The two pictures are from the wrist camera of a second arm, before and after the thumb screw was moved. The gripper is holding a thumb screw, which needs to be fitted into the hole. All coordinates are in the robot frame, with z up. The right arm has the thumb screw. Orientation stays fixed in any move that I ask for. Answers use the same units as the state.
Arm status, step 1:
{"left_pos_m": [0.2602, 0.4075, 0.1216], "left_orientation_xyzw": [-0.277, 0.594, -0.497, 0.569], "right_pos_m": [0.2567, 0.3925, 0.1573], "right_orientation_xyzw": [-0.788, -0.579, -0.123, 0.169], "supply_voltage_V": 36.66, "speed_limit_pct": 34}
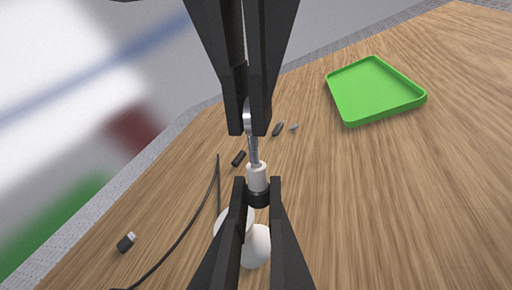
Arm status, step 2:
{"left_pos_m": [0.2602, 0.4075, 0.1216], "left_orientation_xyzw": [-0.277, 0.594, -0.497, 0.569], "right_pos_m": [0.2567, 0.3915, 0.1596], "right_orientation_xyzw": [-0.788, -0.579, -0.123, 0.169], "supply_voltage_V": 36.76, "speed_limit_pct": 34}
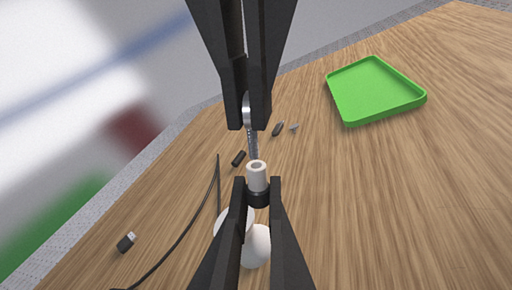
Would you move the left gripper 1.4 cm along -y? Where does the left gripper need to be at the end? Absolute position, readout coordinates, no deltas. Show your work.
Now at [0.2602, 0.4075, 0.1216]
Move by [0.0000, -0.0140, 0.0000]
x: 0.2602 + 0.0000 = 0.2602
y: 0.4075 - 0.0140 = 0.3935
z: 0.1216 + 0.0000 = 0.1216
Answer: [0.2602, 0.3935, 0.1216]
